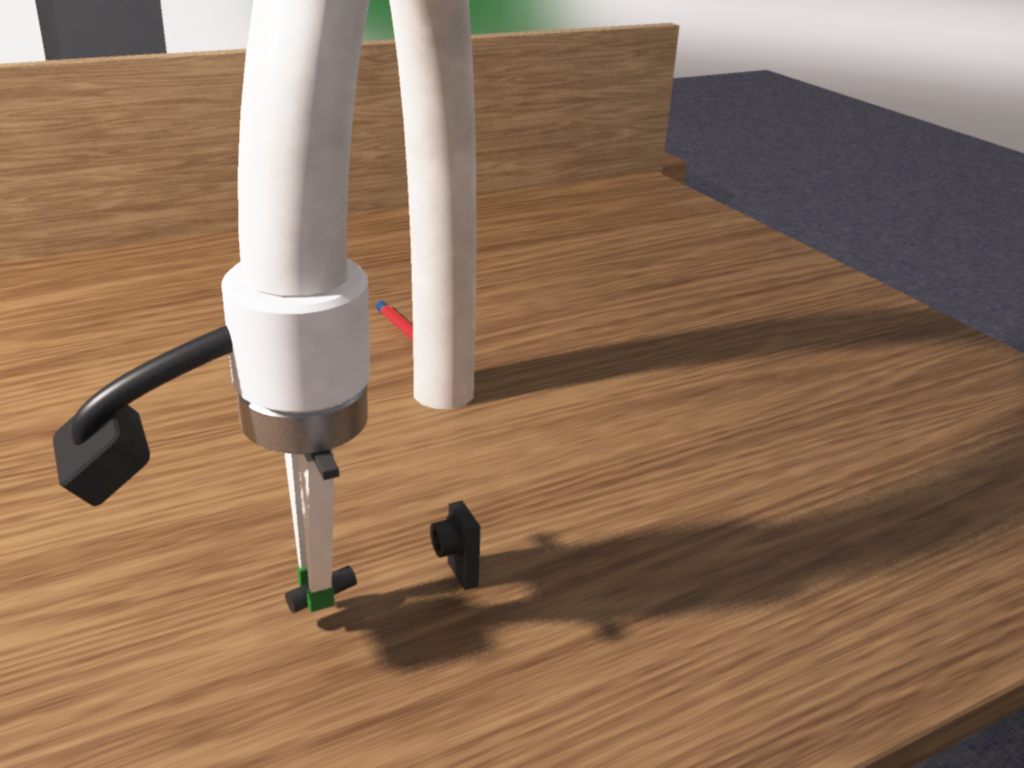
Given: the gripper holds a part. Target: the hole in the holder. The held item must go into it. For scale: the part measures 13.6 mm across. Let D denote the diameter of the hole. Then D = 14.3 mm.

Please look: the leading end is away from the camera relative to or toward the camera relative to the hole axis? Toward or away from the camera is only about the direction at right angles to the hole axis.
away

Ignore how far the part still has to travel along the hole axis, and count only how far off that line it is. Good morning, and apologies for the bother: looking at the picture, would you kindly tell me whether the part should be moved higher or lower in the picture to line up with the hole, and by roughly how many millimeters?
Higher, by 7.9 mm

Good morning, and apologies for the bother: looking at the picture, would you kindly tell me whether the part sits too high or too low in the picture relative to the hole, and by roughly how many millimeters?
Too low, by 7.9 mm

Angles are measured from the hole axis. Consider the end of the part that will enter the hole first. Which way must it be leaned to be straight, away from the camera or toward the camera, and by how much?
Toward the camera, 6°

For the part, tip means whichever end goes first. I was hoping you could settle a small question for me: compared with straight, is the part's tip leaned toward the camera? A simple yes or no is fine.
No

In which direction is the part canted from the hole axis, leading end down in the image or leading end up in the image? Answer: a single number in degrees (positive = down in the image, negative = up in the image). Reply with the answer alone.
-9

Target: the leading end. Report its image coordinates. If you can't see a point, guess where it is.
(351, 575)

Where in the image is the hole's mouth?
(436, 540)

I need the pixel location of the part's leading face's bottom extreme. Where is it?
(355, 585)

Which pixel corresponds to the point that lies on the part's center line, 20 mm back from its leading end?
(323, 588)

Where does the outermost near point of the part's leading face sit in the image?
(355, 574)

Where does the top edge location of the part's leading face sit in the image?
(347, 565)

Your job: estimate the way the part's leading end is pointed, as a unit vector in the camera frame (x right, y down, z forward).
[0.81, -0.31, 0.50]

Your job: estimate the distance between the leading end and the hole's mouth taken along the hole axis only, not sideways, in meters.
0.0570

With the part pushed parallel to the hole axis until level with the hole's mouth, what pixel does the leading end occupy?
(436, 553)

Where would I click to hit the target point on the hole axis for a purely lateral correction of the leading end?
(351, 562)
